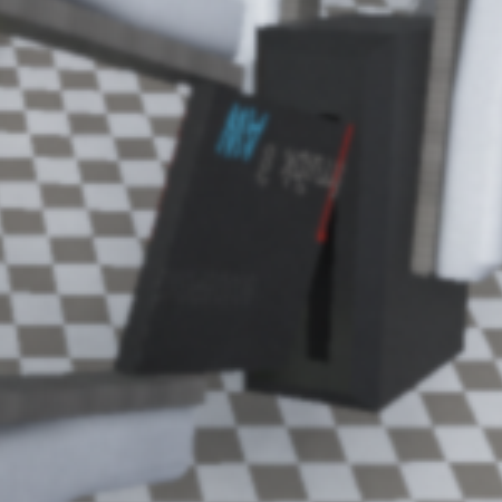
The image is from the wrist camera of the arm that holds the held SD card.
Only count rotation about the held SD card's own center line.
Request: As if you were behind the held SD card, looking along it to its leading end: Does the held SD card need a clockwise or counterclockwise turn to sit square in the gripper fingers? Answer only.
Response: Counterclockwise

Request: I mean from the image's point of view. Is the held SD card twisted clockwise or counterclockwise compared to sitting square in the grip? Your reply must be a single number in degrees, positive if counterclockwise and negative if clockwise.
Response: -9.4

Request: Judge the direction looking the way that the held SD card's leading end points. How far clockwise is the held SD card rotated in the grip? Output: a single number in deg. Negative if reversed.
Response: 9.4

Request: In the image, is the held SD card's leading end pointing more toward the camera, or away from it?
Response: Away
